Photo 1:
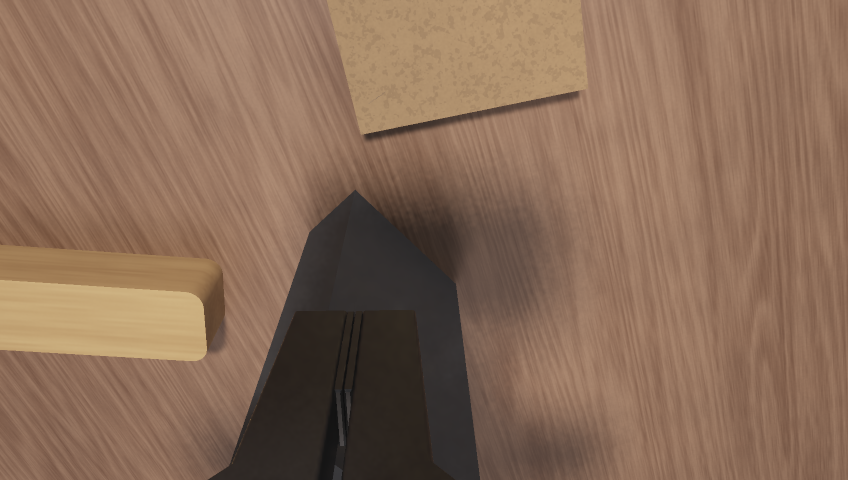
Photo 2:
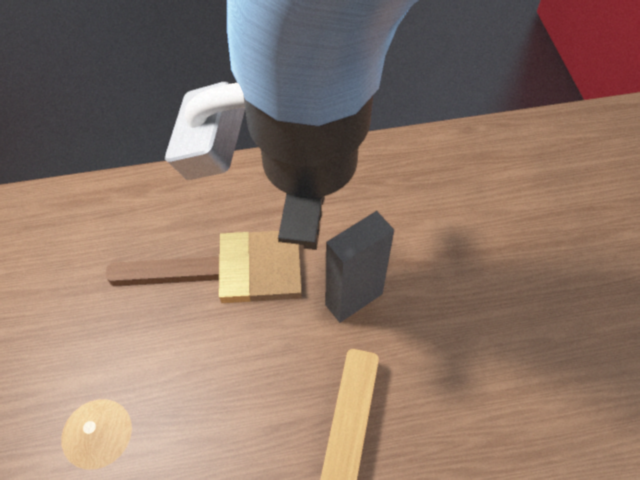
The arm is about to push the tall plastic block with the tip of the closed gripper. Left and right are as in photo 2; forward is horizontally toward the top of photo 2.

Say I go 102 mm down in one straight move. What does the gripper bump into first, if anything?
The tall plastic block
